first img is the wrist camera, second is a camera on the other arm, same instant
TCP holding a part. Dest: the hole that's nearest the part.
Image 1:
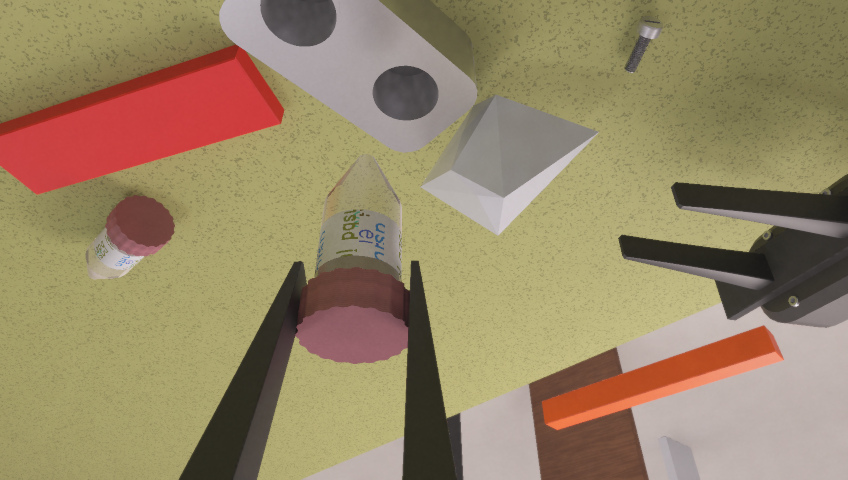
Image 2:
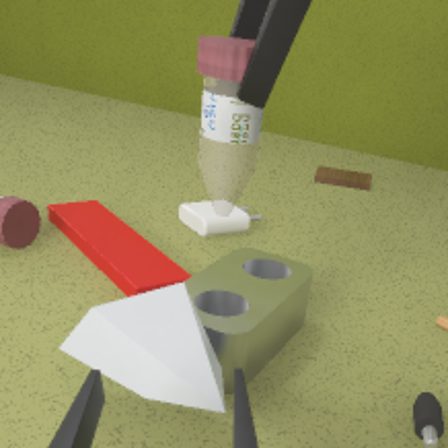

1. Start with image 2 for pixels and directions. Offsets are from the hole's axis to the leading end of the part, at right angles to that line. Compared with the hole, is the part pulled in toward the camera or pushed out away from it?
Pushed out

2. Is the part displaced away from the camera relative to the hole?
Yes

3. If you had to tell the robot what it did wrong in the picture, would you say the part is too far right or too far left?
I'd say it's too far left.

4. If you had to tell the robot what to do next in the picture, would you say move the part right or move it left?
I'd say move it right.

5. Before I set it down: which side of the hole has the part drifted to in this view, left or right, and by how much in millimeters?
Left, 3 millimeters
